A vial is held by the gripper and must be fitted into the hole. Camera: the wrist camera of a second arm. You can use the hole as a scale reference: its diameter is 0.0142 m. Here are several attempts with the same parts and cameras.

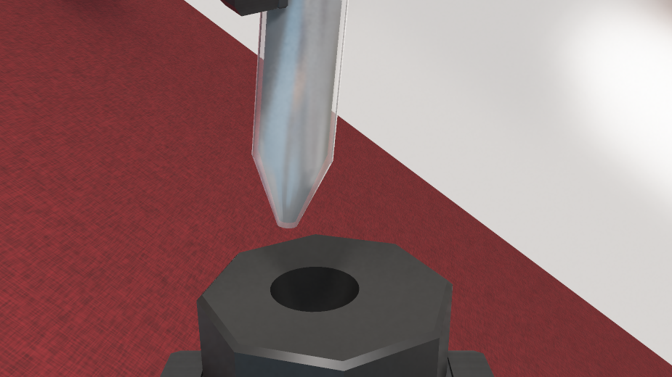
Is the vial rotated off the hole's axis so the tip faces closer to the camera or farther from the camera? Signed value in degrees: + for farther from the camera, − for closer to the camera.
-4
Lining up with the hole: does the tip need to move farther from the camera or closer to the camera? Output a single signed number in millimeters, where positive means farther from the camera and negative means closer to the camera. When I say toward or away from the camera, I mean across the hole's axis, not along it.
0.5
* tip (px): (287,224)
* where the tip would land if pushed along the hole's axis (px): (289,290)
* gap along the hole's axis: 11.4 mm

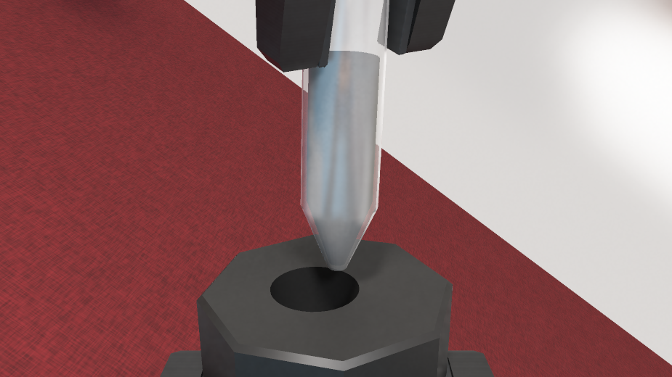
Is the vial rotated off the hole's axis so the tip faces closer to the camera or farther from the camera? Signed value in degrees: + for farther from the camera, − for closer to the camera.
-1
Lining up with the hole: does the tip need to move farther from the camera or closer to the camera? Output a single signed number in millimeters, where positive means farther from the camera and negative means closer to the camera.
-1.9
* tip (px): (337,266)
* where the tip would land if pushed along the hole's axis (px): (337,281)
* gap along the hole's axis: 2.8 mm

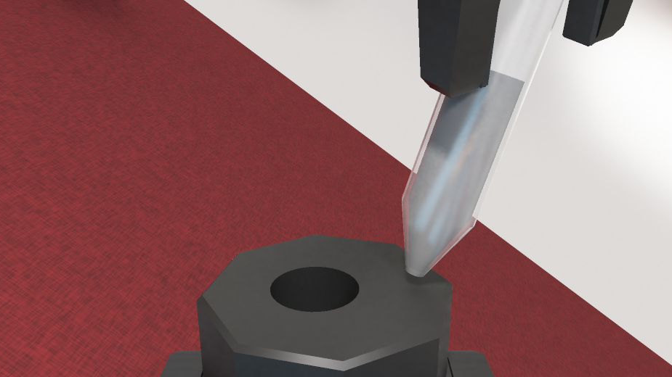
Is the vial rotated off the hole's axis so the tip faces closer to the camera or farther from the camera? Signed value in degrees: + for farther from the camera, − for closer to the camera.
-8
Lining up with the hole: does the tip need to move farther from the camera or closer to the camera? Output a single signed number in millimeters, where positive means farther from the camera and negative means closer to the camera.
-2.3
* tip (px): (414,272)
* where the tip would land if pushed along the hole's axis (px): (414,283)
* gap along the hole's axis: 1.9 mm

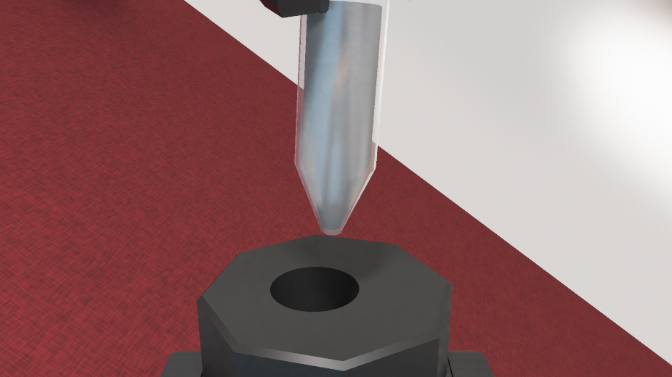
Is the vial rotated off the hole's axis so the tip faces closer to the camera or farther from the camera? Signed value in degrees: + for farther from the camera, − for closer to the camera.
-3
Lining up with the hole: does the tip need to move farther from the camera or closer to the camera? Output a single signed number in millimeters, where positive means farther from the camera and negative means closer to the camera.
1.0
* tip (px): (331,231)
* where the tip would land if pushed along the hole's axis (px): (331,291)
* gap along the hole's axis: 10.5 mm

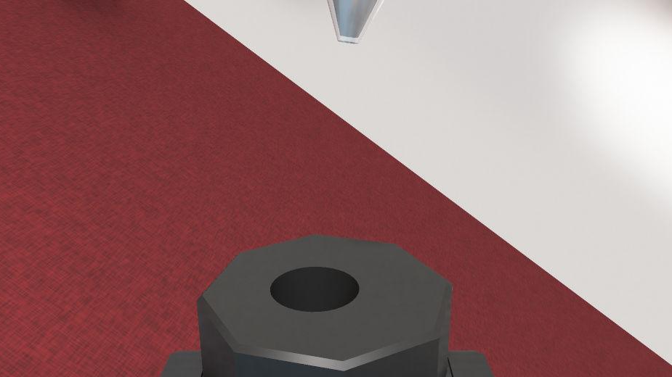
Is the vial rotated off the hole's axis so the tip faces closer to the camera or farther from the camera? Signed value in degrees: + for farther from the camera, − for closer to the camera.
-6
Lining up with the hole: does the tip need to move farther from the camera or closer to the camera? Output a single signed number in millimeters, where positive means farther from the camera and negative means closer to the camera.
-1.2
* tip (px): (348,42)
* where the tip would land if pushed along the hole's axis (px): (347,283)
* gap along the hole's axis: 38.7 mm

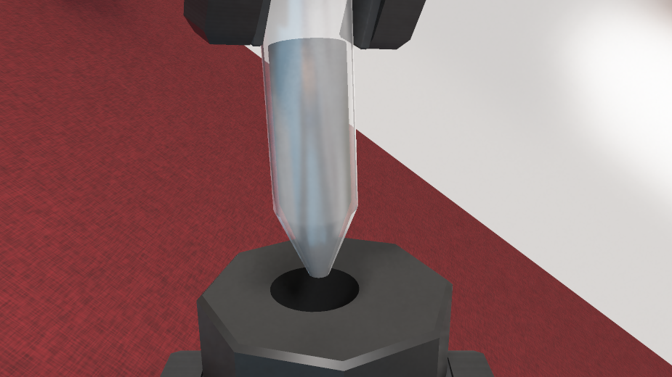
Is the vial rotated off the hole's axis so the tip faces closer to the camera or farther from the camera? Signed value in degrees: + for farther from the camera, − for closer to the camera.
-1
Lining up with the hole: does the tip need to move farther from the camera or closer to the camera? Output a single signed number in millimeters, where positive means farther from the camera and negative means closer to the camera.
6.2
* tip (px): (319,272)
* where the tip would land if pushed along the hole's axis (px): (319,308)
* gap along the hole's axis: 6.2 mm

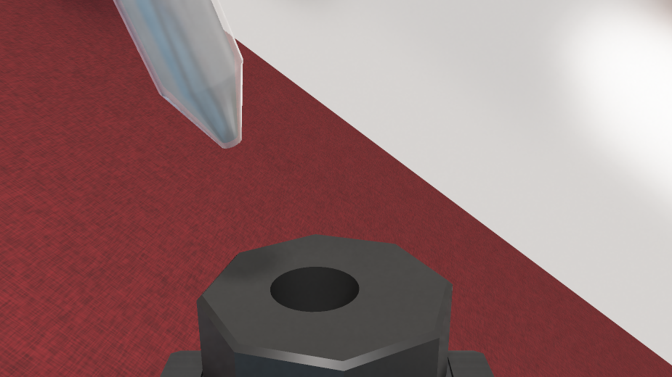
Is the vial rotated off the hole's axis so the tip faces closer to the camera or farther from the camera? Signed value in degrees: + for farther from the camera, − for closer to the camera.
8
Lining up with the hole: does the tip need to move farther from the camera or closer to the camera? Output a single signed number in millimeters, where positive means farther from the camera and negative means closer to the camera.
2.9
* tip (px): (231,142)
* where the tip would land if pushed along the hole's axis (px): (241,301)
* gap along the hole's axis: 25.7 mm

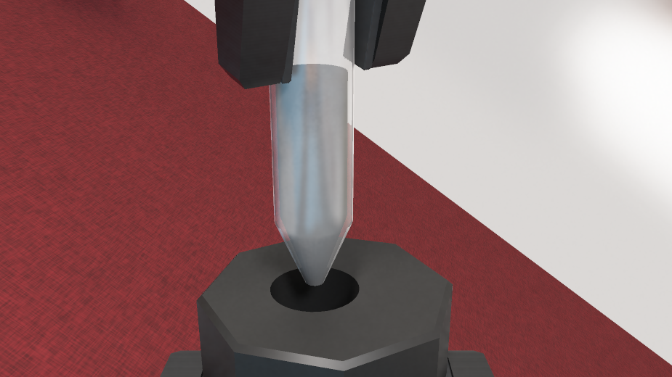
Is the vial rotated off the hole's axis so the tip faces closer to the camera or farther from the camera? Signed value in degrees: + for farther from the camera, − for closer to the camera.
0
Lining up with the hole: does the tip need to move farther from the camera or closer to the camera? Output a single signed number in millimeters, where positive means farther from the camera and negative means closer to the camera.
0.0
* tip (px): (314,281)
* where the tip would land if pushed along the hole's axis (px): (314,288)
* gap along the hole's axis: 1.3 mm
